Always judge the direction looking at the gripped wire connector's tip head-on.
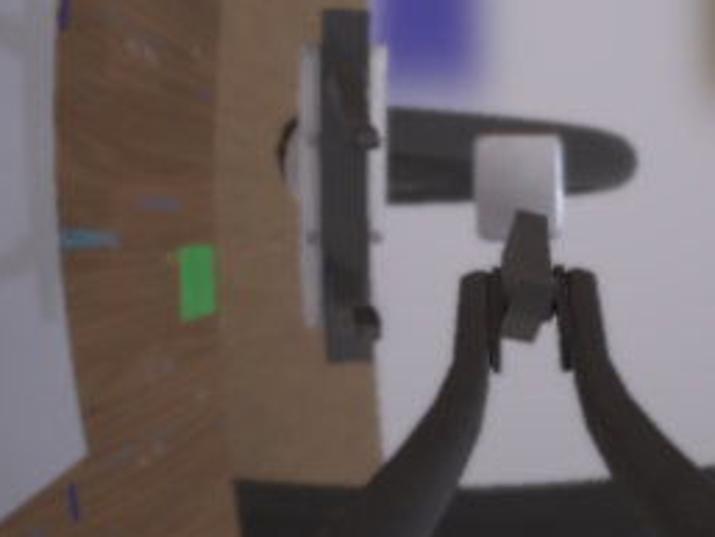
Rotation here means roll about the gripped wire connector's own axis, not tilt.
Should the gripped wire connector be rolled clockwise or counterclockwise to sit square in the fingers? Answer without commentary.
clockwise

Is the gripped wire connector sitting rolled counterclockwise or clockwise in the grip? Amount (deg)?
counterclockwise, 19°
